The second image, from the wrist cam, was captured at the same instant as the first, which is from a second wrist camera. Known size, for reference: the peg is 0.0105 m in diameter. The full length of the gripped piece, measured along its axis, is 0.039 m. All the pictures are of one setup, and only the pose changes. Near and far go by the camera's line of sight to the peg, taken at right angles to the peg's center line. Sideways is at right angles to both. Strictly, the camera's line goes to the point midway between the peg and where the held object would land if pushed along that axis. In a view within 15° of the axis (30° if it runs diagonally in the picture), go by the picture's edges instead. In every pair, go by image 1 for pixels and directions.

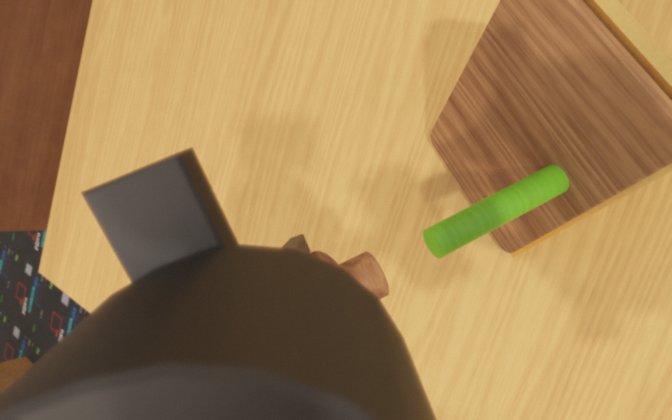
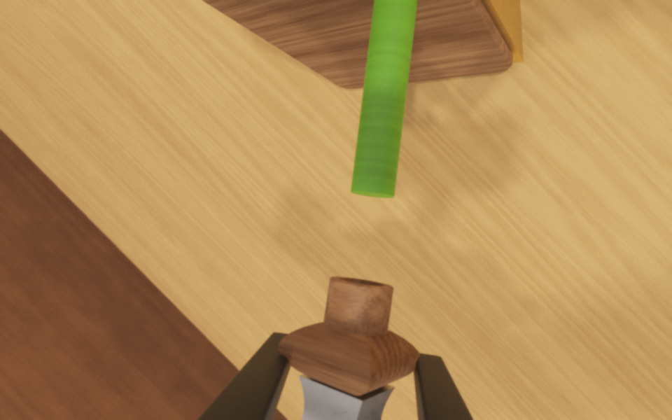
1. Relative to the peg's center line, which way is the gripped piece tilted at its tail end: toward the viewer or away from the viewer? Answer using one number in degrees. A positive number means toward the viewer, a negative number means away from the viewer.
0
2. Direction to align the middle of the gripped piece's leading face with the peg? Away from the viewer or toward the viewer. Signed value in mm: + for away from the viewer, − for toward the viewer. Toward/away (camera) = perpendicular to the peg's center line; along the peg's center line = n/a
0.0

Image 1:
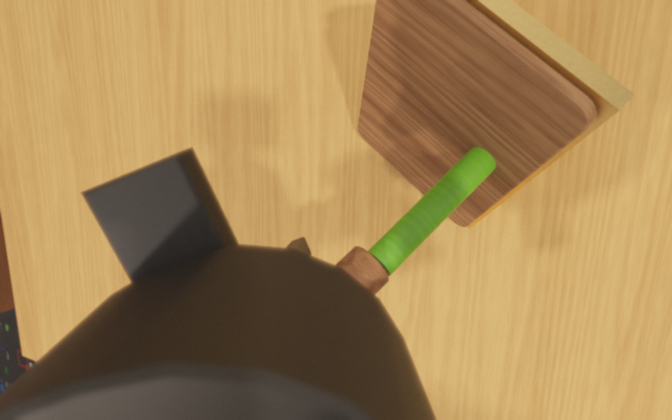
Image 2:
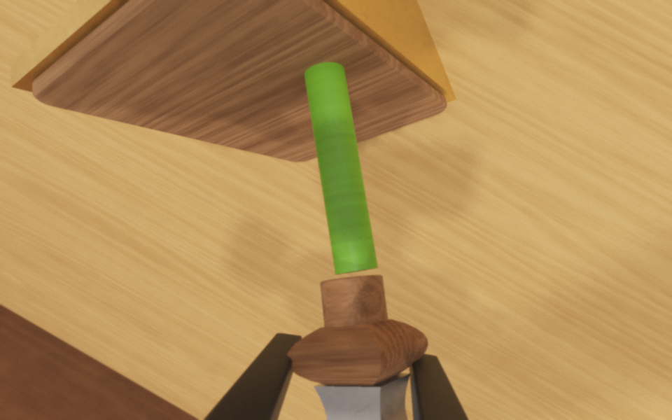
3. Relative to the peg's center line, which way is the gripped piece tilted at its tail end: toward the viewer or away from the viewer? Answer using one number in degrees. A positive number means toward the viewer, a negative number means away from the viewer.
4
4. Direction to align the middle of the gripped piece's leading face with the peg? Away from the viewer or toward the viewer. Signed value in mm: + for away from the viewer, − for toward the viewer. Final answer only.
0.6

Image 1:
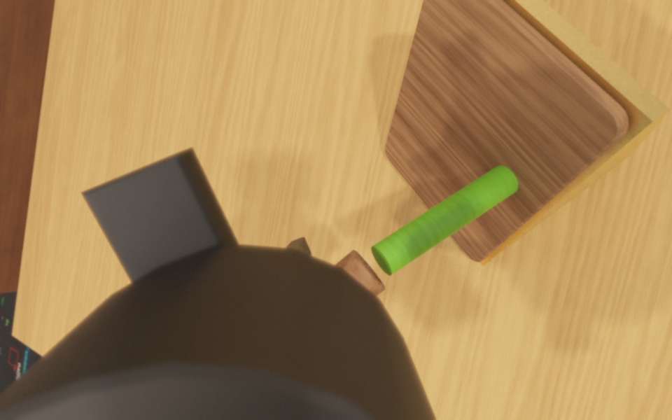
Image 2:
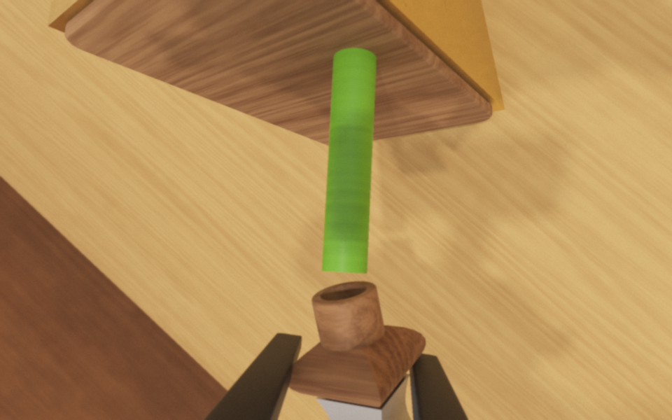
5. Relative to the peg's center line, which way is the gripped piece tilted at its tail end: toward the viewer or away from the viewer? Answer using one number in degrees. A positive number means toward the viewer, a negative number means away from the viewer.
-19
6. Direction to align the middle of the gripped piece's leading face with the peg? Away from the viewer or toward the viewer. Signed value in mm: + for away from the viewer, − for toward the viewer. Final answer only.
0.1

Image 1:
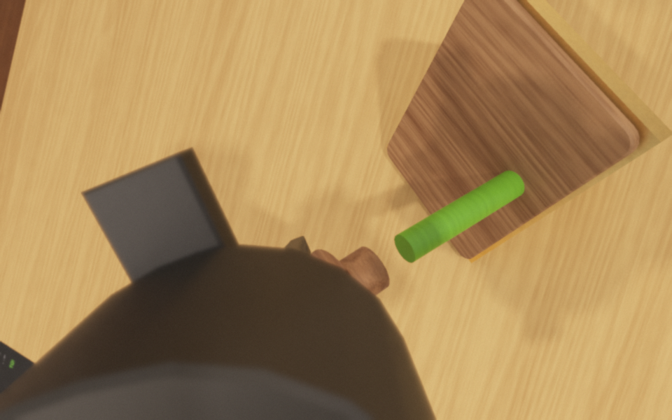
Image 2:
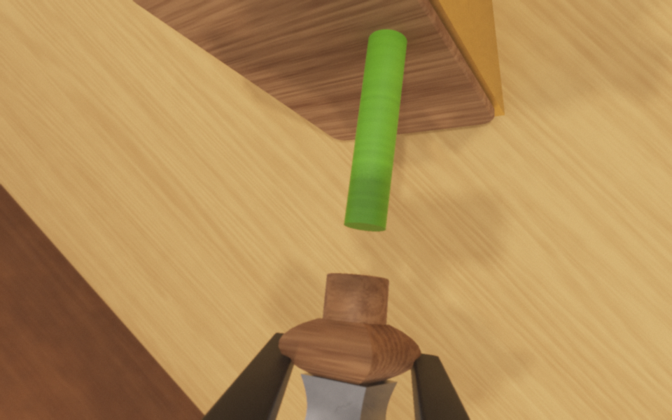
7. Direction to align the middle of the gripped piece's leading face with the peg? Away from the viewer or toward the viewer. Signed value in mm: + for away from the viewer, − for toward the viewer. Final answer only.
0.2

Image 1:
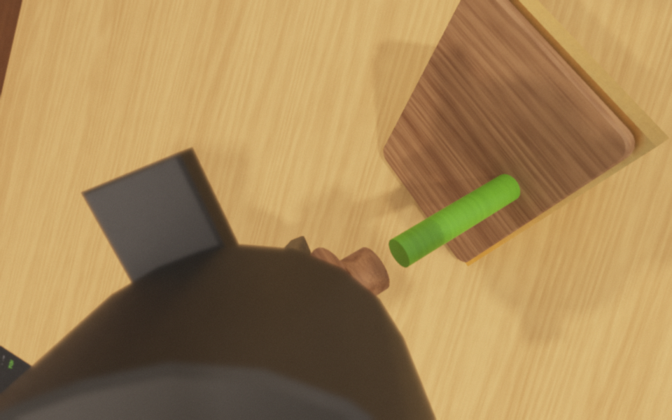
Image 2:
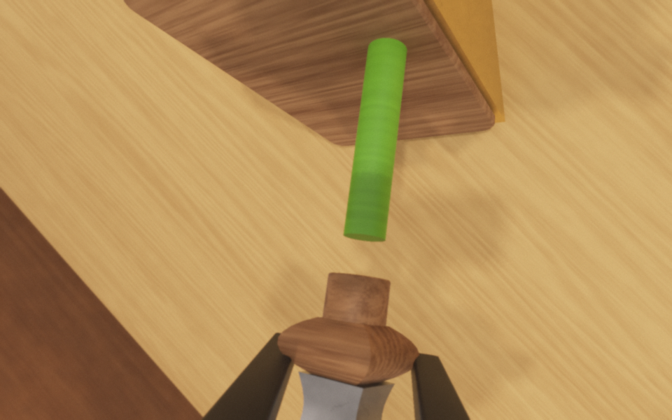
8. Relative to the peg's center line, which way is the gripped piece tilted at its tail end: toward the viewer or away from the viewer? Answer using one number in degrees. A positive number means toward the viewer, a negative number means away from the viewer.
0
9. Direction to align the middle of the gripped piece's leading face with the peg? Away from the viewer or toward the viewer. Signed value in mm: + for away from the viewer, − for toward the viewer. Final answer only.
0.0
